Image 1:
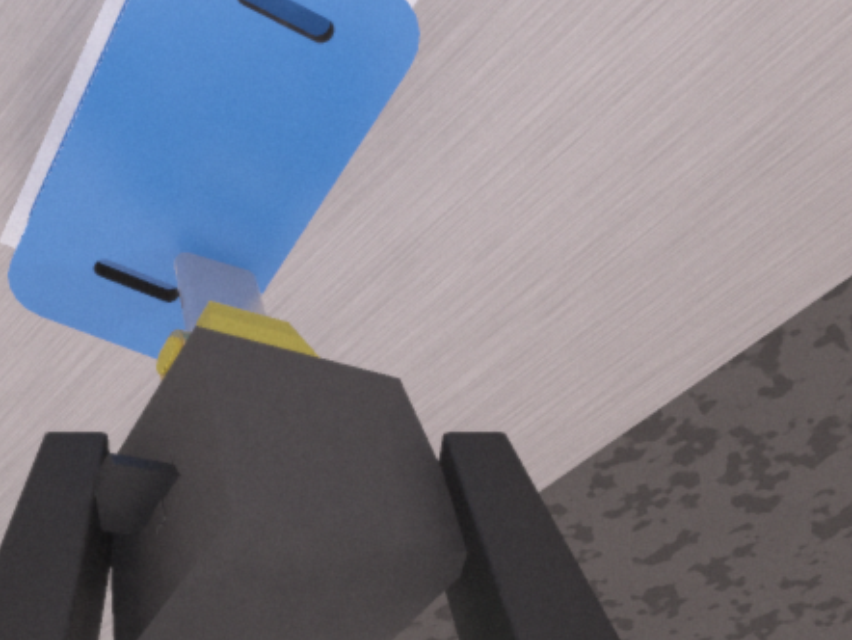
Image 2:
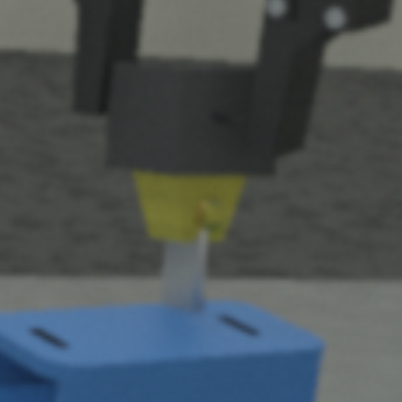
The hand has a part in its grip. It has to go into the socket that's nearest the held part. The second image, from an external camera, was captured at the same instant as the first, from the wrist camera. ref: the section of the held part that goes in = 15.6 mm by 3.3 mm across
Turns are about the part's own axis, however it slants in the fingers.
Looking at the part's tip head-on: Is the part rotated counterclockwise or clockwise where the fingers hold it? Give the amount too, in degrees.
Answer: Counterclockwise, 27°
